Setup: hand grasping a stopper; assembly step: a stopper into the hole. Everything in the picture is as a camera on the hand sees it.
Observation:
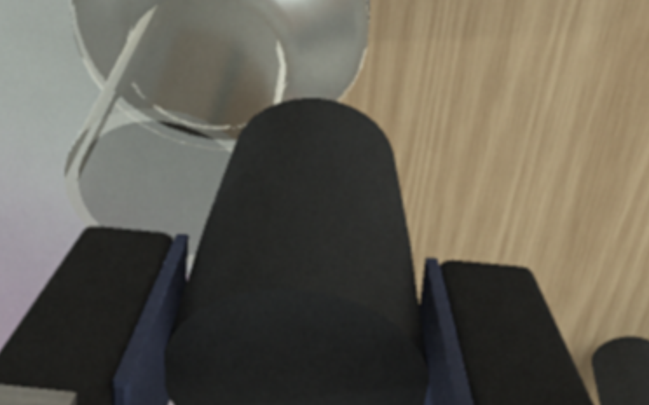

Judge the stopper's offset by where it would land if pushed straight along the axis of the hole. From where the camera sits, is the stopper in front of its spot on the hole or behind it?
in front
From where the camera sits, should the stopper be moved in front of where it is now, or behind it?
behind
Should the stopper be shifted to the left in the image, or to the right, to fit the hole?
It should be shifted to the left.
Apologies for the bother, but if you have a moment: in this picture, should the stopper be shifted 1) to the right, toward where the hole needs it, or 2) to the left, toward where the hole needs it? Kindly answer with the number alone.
2
